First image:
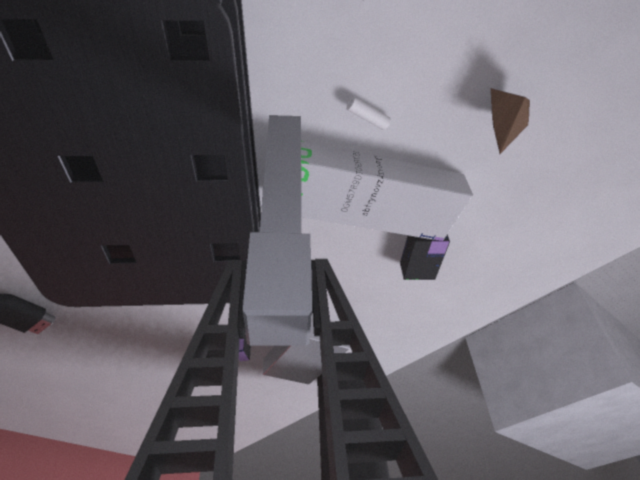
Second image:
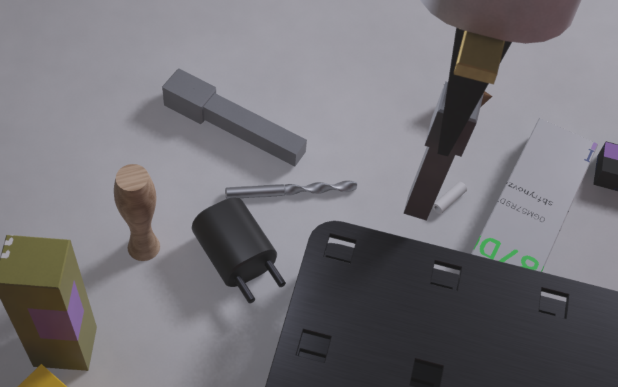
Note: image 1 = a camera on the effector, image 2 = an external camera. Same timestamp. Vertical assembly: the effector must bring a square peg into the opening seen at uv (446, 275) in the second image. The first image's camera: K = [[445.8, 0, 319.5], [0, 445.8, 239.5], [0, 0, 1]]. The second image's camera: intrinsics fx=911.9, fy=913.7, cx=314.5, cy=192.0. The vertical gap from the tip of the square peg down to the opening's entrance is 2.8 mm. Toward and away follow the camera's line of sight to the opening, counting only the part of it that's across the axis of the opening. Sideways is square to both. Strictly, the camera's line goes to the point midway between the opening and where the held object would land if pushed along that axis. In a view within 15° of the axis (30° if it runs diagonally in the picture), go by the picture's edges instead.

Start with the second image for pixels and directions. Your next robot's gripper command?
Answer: Tilt the square peg's rear end 2.5 degrees to the left, pivoting on its tip. Move the square peg 25.8 mm to the right and 31.1 mm nearer to the camera. Then push it straight in.
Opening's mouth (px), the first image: [209, 168]
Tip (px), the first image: [285, 129]
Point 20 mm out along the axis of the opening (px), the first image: [203, 197]
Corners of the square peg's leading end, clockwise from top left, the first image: [269, 114], [300, 116], [300, 142], [269, 141]
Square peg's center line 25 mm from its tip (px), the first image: [283, 168]
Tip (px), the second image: [417, 207]
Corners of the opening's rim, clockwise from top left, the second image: [435, 260], [461, 267], [457, 290], [430, 283]
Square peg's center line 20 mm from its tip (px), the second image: [425, 187]
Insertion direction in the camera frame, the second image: [-0.07, 0.54, 0.84]
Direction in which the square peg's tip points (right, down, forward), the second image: [-0.11, 0.51, 0.85]
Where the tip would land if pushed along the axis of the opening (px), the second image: [416, 210]
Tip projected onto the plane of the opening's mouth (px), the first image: [285, 125]
